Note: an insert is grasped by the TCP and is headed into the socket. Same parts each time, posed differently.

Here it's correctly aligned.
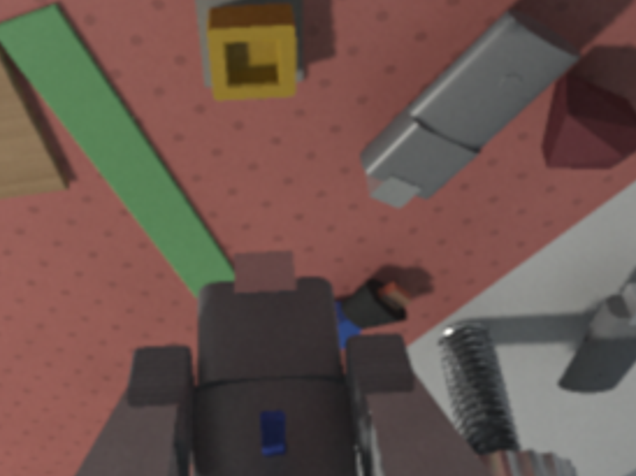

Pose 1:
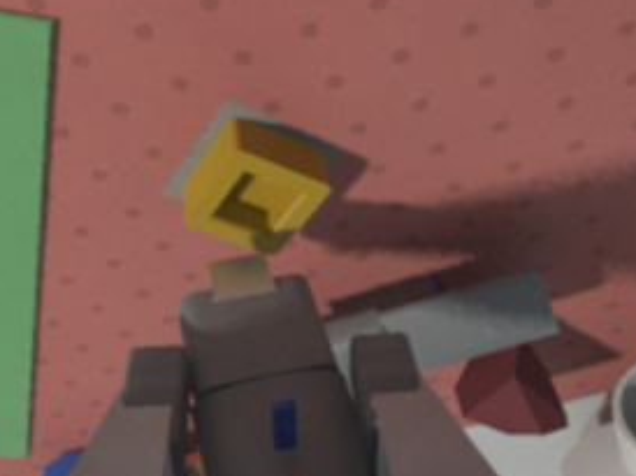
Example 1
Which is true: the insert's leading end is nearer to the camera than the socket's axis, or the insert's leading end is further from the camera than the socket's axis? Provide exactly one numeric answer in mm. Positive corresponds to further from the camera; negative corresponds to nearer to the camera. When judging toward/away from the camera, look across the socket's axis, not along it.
8.6

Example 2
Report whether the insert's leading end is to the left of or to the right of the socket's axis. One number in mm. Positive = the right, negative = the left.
-4.9

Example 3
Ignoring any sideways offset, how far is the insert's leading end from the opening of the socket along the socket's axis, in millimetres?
7.8 mm

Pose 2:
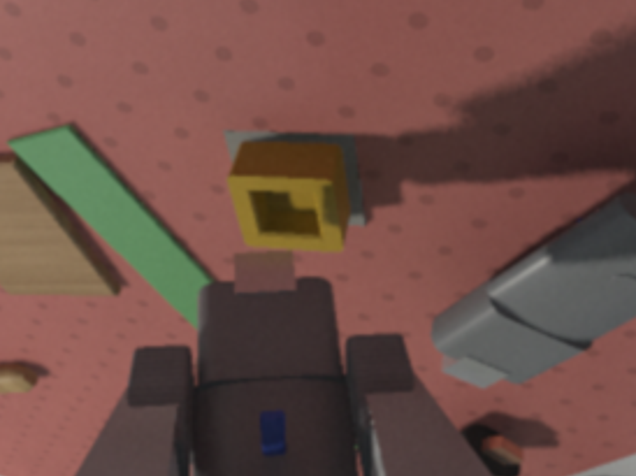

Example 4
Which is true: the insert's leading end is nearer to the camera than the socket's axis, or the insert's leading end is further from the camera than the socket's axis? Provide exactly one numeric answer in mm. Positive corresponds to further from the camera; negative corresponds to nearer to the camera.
1.4

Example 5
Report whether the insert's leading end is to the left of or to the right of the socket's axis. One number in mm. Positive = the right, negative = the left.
-1.1

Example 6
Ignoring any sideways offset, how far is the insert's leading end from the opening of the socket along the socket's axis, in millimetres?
12.0 mm

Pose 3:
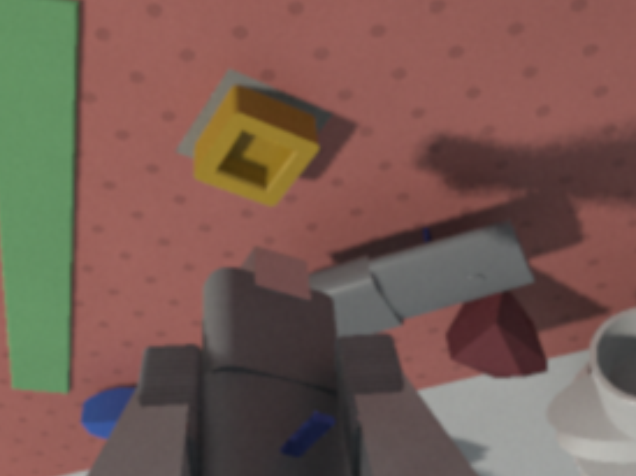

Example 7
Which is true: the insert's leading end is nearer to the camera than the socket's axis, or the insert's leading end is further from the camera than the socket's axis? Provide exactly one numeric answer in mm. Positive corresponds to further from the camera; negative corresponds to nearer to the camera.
-1.6

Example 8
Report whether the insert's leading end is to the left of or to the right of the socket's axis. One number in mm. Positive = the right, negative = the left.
1.2

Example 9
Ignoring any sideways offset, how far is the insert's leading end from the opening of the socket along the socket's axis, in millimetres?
29.6 mm

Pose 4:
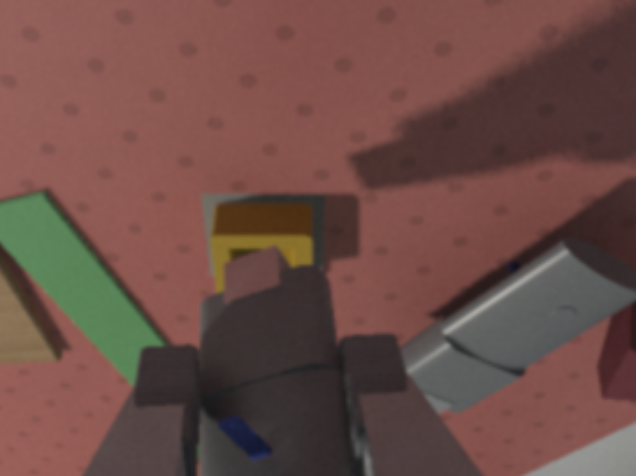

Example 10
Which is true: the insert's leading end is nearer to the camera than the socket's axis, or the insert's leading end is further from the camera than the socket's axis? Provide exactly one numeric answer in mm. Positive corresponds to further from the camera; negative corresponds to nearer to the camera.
-13.4

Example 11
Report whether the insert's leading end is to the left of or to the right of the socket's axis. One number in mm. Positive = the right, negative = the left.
0.1

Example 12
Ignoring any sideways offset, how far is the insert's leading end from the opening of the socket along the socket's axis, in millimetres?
12.0 mm

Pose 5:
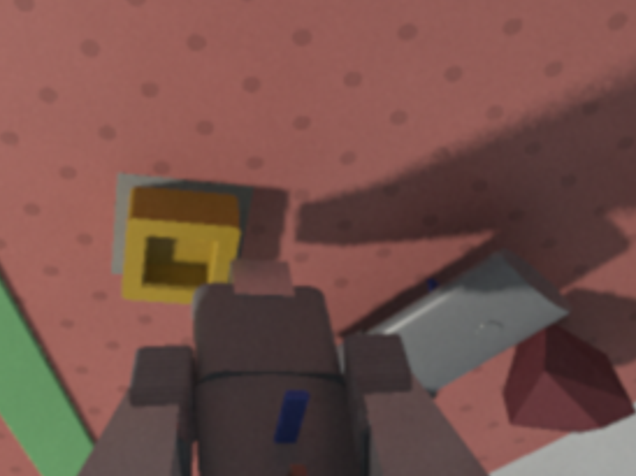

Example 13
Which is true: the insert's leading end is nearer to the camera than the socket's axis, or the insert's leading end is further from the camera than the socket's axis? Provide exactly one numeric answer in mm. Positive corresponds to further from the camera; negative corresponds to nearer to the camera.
1.5

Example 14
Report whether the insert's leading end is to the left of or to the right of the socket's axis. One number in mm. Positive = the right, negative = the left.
13.3

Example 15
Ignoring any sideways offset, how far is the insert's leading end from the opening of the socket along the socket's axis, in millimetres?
2.9 mm

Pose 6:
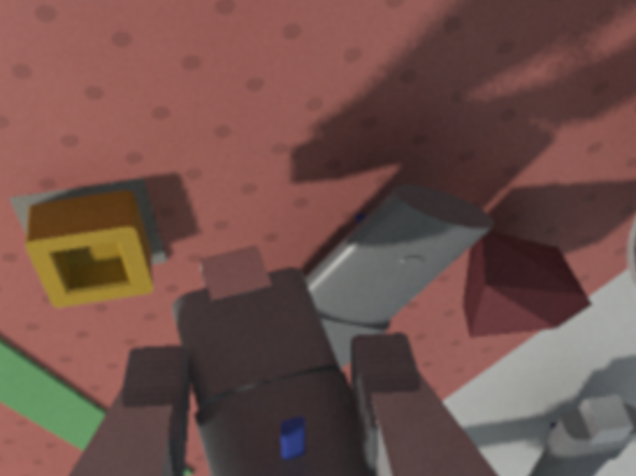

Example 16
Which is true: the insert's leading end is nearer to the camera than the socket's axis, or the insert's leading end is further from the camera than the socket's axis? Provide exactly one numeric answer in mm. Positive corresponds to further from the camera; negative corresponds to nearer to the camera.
-7.2

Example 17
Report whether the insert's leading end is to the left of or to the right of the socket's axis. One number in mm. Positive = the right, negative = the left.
23.9

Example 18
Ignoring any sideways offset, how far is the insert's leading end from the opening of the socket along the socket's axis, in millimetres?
7.8 mm

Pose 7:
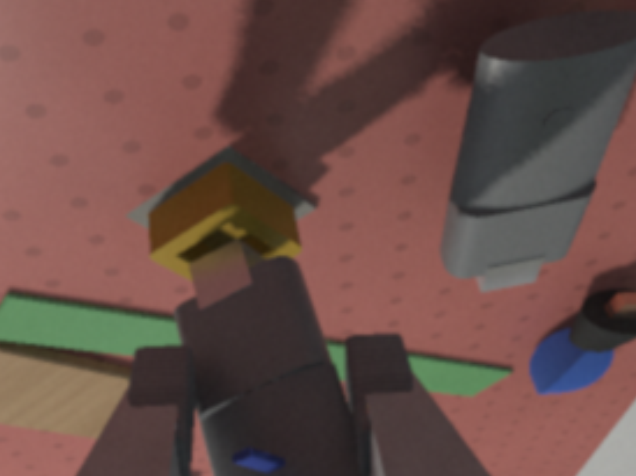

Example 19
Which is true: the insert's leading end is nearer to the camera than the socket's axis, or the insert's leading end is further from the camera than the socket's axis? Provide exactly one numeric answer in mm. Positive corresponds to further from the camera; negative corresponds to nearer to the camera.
0.5

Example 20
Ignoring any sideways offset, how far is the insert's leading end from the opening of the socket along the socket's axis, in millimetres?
1.2 mm
